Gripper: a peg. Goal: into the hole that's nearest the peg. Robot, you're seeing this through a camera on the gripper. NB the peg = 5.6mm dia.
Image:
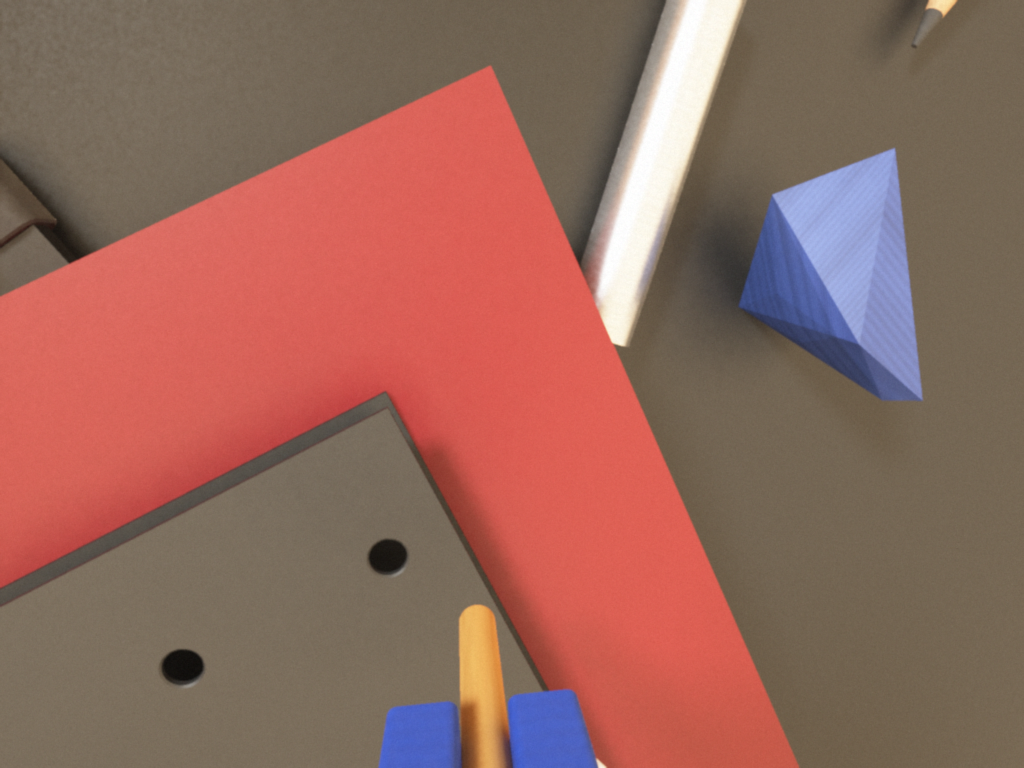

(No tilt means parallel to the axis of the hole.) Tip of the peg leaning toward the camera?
No
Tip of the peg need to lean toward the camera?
Yes
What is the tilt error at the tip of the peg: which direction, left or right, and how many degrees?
Right, 6°
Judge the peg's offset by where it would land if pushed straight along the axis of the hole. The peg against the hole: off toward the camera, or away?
away
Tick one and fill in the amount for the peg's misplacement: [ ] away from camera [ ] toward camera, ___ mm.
Away from camera, 3.7 mm
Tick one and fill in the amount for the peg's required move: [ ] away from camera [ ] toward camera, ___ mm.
Toward camera, 3.7 mm
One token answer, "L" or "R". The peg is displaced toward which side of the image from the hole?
R
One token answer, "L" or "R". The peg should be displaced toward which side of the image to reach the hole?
L
